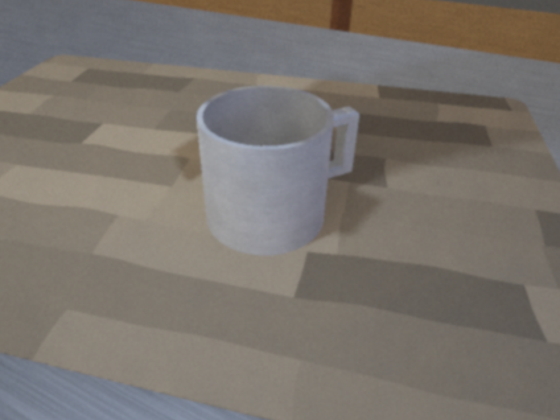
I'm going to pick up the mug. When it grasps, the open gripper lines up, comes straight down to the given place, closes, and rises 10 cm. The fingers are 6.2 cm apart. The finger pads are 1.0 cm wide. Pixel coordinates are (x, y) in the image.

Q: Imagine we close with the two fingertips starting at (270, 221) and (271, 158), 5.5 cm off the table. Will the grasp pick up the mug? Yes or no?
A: Yes
